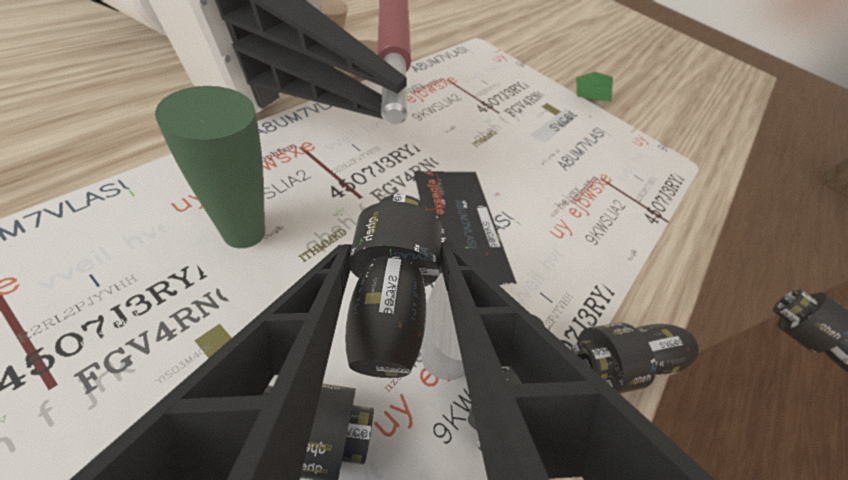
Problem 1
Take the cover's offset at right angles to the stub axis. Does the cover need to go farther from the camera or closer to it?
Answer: Closer to the camera, by 3.4 mm.
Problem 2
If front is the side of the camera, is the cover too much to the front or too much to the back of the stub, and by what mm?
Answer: Too much to the back, 3.4 mm.
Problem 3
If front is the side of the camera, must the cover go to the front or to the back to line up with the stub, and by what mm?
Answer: To the front, 3.4 mm.
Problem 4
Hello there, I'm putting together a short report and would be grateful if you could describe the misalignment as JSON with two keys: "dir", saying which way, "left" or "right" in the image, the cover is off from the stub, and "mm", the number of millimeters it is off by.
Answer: {"dir": "right", "mm": 2.9}
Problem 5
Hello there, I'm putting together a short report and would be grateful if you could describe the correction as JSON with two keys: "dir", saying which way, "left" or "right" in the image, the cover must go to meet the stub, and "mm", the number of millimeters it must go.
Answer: {"dir": "left", "mm": 2.9}
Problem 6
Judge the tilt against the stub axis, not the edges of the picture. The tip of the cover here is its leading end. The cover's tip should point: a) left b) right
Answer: a
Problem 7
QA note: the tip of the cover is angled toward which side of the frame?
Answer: Right
